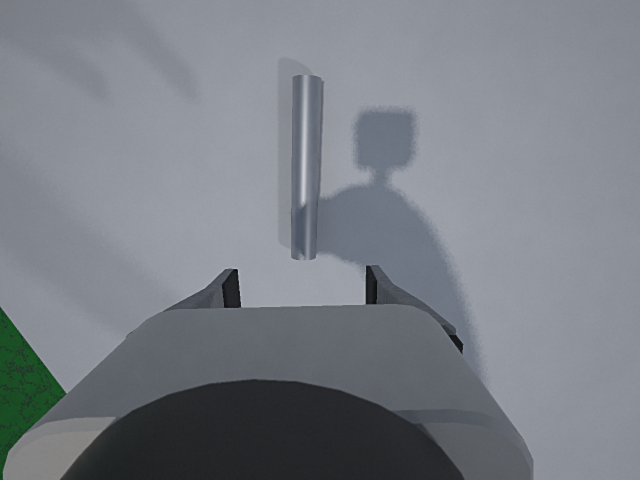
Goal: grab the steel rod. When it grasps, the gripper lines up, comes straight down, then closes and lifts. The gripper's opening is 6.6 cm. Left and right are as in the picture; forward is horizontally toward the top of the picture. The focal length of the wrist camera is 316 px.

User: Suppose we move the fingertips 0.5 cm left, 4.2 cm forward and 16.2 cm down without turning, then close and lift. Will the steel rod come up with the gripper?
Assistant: Yes
